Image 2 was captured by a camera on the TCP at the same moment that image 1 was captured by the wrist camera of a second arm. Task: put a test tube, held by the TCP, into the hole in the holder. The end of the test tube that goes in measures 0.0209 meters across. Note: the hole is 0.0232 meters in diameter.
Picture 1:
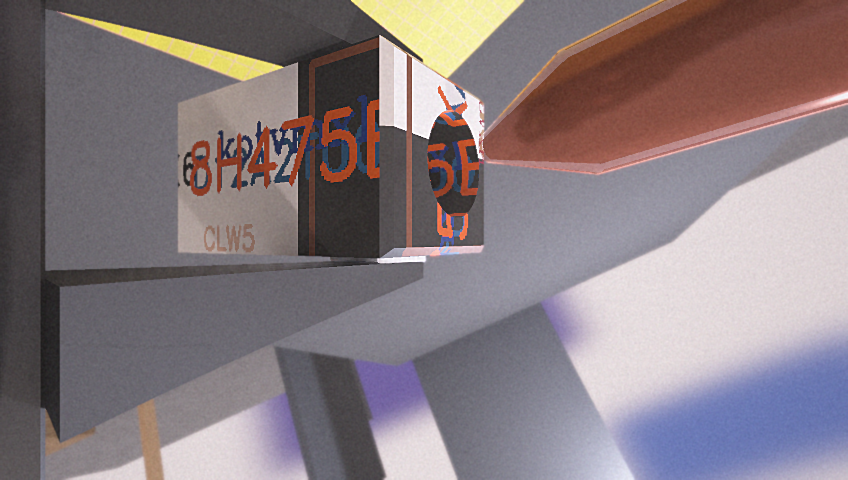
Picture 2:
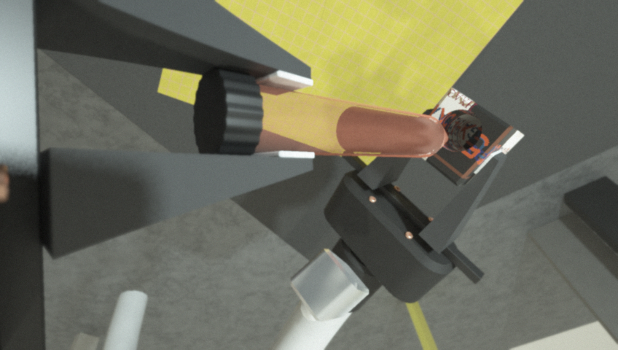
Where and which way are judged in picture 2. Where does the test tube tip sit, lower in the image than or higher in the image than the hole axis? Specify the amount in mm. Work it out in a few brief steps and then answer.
Tip at (443, 138), hole at (458, 130)
Gap along the axis ≈ 10.1 mm
Pushed straight in, it lands at (448, 139)
Its miss has a component of 8.3 px toward the bottom of the picture
Scale that way ≈ 1.81 px/mm
Offset = 8.3 / 1.81 = 4.6 mm
Final answer: 4.6 mm lower

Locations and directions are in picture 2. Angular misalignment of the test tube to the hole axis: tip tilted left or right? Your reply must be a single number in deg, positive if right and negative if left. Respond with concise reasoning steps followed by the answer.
Tip at (443, 138)
50 mm back along its center line: (384, 132)
If it were straight, that would be at (408, 132)
The difference has a component of 25.9 px left
At about 2.28 px/mm, that's 25.9 / 2.28 = 11.4 mm
Its rear end leans asin(11.4 / 50) = 13° that way, so its tip points right
Final answer: 13

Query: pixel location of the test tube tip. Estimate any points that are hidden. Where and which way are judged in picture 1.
(485, 149)

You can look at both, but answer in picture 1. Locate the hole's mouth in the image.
(456, 164)

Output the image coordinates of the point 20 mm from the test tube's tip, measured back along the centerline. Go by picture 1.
(589, 109)

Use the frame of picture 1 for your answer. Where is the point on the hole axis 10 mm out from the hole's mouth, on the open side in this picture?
(498, 160)

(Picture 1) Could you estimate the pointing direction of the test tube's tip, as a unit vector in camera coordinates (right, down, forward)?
[-0.74, 0.18, 0.64]

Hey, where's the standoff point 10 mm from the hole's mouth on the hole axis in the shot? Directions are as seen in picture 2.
(453, 129)

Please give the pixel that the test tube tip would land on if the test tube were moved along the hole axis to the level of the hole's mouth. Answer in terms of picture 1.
(440, 155)

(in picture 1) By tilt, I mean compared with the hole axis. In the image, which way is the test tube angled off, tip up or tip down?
Tip down

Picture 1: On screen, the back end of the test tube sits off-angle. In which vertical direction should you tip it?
Down

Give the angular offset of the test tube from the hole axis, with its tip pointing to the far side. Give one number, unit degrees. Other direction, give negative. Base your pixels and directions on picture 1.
5

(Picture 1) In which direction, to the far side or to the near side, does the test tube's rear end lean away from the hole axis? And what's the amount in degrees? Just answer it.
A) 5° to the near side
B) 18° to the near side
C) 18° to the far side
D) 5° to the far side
A
